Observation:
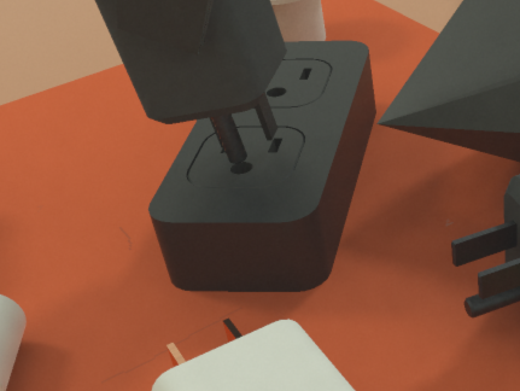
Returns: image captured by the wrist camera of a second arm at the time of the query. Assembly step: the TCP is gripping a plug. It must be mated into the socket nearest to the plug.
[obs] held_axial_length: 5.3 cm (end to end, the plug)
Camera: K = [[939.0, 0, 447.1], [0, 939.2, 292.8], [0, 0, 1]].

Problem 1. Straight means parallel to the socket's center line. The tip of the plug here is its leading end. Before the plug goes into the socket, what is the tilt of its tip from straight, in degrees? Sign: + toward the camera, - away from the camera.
+6°

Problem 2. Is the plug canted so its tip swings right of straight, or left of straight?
Right

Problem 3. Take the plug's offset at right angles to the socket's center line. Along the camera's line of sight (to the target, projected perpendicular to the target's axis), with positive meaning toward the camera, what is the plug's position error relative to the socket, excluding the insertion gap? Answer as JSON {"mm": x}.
{"mm": 1.6}

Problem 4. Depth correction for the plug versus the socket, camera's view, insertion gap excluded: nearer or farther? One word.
farther
